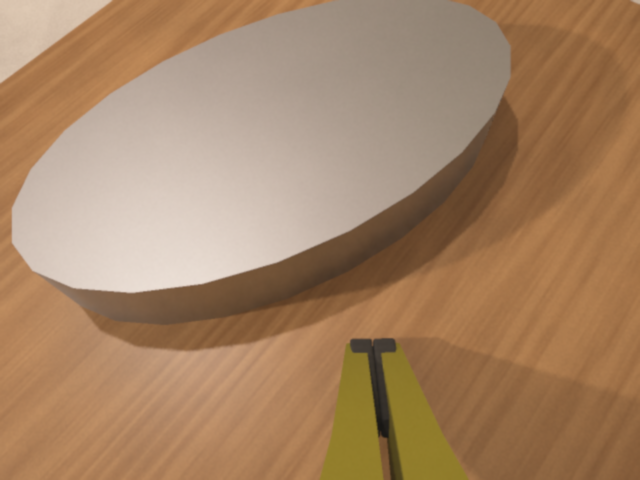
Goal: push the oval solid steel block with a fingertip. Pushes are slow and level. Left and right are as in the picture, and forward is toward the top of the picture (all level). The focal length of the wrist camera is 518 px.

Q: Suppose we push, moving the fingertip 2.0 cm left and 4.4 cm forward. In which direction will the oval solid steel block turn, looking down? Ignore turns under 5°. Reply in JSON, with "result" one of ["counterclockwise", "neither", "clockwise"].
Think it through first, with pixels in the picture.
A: The push goes from [372, 347] to [307, 217].
In the picture, it goes mostly up.
The center of mass is at [282, 149]. Projected to the push's height, it's at [285, 165].
The push's line passes through the center of mass.
Pushing up, through the center of mass, slides it with almost no turn.
Answer: {"result": "neither"}
